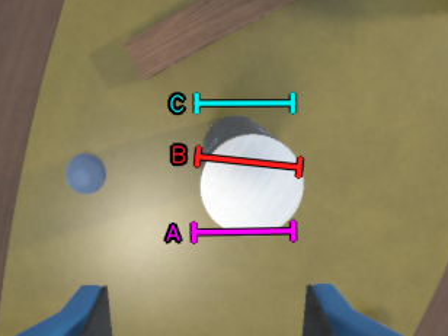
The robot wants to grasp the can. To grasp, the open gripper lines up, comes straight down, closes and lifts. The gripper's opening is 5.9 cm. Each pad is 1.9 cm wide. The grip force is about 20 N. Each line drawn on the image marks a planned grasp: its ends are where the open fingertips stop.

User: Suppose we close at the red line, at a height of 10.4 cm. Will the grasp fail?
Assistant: No
